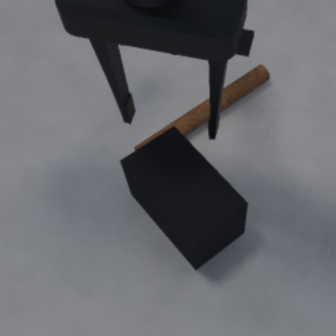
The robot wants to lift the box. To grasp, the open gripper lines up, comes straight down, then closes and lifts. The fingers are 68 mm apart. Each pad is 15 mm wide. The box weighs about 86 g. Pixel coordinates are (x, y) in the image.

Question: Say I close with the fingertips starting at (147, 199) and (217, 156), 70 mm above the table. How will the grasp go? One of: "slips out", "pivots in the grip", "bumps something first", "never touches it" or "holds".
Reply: never touches it
